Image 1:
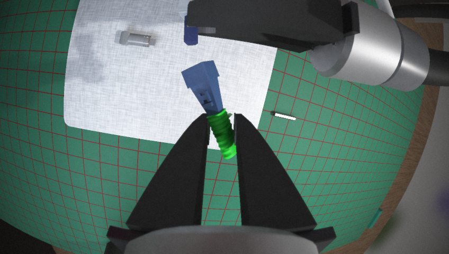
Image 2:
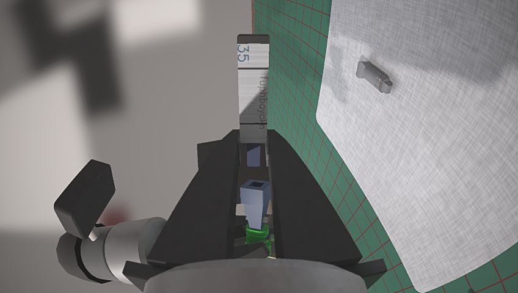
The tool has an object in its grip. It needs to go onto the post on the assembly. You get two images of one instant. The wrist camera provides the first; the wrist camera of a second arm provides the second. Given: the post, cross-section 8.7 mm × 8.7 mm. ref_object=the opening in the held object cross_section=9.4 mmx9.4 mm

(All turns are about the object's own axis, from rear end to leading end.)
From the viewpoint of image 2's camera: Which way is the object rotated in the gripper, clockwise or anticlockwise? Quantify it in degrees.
22.6 degrees clockwise
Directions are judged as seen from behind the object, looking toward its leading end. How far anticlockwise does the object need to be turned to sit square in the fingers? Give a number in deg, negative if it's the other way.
-22.6
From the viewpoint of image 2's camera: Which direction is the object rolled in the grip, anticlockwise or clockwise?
clockwise
